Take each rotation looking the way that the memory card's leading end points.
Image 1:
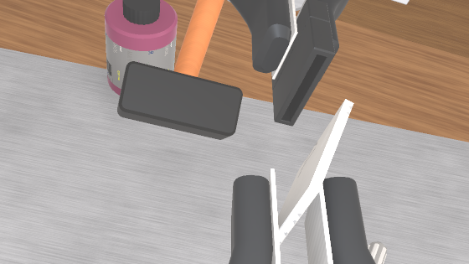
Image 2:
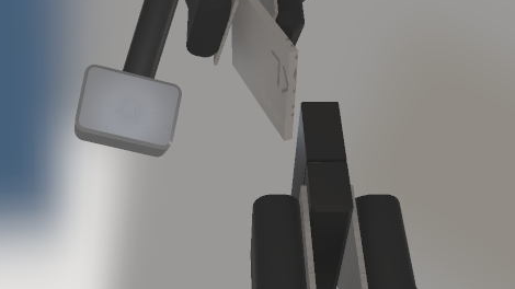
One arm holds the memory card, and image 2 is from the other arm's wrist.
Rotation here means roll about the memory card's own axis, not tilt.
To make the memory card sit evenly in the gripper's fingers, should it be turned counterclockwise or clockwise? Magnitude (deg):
19° counterclockwise

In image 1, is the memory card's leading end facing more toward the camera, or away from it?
Away

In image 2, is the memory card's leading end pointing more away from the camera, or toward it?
Toward

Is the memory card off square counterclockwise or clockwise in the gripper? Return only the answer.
Clockwise
